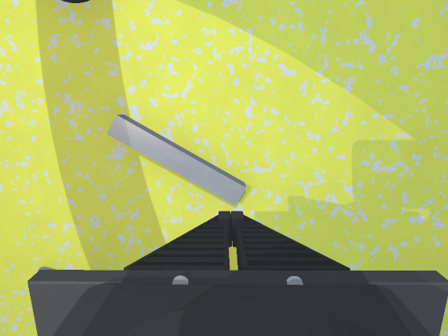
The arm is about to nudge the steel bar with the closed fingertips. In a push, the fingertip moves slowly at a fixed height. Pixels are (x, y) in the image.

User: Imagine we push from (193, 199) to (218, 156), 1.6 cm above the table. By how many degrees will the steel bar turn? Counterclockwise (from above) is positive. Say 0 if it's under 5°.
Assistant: 28
